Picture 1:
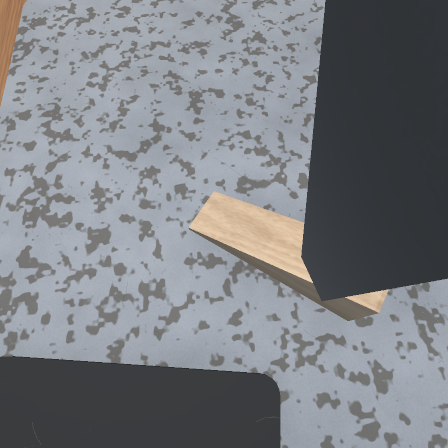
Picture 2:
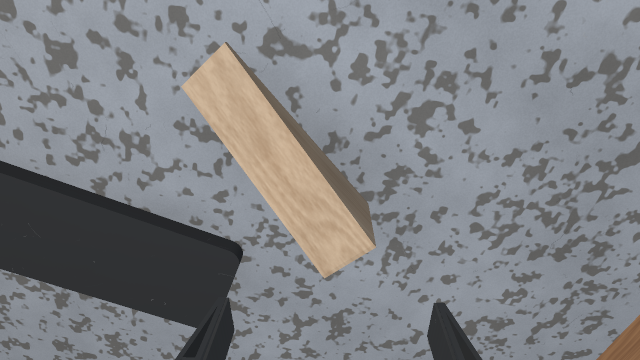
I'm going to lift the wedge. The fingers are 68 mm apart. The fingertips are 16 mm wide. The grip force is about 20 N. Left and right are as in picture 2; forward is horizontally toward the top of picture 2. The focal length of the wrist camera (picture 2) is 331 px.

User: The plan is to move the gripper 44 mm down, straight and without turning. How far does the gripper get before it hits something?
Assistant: All the way

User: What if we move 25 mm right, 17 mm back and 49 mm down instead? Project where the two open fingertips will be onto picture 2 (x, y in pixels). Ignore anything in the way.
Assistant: (312, 260) and (449, 263)

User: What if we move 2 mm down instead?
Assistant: (233, 309) and (428, 314)

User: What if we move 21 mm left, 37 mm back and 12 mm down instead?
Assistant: (201, 349) and (359, 354)

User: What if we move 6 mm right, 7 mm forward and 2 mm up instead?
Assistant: (247, 305) and (455, 310)
